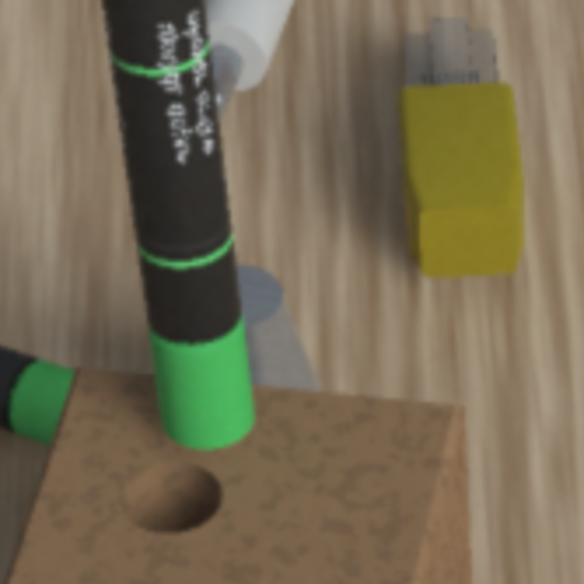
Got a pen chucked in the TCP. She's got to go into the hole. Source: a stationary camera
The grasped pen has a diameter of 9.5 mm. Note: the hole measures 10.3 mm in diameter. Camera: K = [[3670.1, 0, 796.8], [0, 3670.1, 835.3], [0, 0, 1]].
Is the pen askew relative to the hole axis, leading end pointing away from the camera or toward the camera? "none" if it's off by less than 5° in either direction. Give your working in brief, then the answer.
If it were straight, the pen would be seen about 46° from end-on
It's seen about 49° from end-on
Its rear end leans 49 - 46 = 3° away from the camera, so its leading end points toward the camera
So: none

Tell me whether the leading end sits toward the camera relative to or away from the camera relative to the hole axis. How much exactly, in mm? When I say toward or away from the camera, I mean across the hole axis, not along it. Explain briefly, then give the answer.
Leading end at (209, 425), hole at (171, 497)
Gap along the axis ≈ 0.3 mm
Pushed straight in, it lands at (209, 428)
Its miss has a component of 64.9 px away from the camera
Scale that way ≈ 6.83 px/mm
Offset = 64.9 / 6.83 = 9.5 mm
So: away, 9.5 mm

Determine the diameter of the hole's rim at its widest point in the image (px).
102 px

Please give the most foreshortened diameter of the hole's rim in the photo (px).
71 px

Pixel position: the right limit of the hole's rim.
(222, 492)

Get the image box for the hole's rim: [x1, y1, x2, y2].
[120, 462, 222, 533]

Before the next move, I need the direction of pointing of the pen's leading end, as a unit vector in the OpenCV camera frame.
[-0.02, 0.68, 0.74]

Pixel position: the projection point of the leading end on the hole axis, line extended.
(171, 495)
